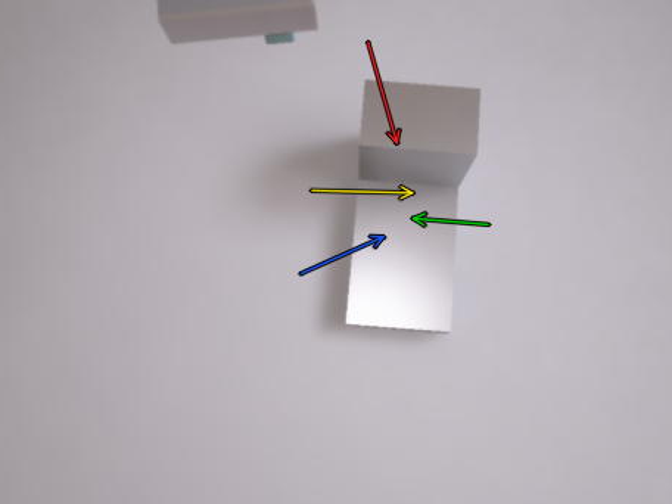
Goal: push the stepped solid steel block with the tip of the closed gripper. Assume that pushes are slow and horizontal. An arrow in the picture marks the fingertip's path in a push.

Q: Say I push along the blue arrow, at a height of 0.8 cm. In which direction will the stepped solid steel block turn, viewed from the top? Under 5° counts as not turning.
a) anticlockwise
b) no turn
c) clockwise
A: a
